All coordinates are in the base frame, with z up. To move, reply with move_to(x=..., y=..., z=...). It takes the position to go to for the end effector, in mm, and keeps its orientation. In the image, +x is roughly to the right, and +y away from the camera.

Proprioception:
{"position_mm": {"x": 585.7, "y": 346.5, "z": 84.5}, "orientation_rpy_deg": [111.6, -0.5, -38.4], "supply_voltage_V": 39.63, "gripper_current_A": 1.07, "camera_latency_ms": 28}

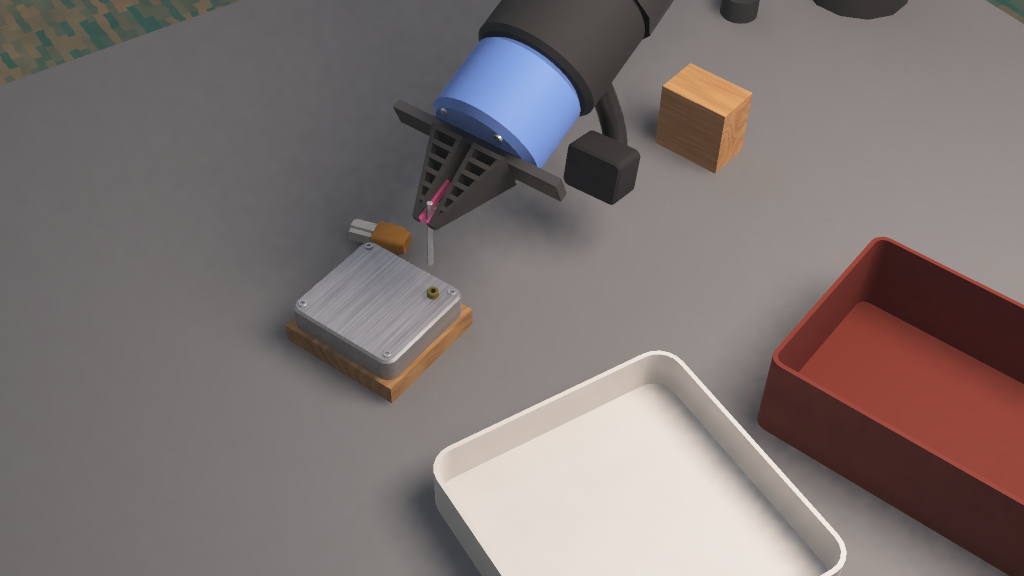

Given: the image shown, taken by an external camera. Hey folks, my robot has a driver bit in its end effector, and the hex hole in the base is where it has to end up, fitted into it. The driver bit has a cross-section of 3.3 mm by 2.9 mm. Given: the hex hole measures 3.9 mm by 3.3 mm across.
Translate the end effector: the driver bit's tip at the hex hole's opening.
move_to(x=586.3, y=346.3, z=63.9)
